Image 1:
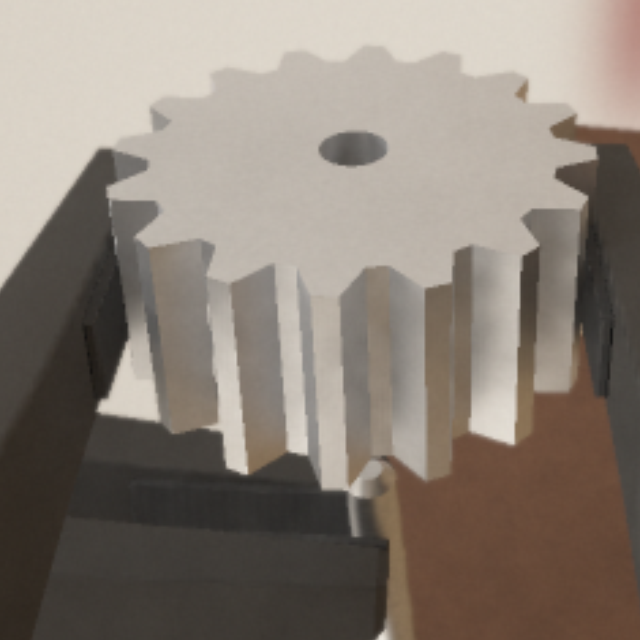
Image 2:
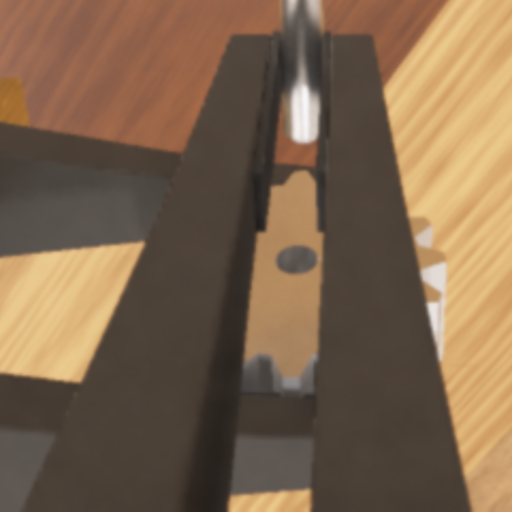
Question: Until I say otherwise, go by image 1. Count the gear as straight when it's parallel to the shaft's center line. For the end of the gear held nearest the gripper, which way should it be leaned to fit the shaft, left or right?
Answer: left
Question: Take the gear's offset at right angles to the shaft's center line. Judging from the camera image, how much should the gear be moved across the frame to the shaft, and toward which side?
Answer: 1.3 mm toward the left
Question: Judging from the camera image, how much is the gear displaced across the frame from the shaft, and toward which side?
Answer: 1.3 mm toward the right
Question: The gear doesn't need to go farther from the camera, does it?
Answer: Yes, it does.
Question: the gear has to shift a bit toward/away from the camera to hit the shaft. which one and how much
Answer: away, 1.9 mm
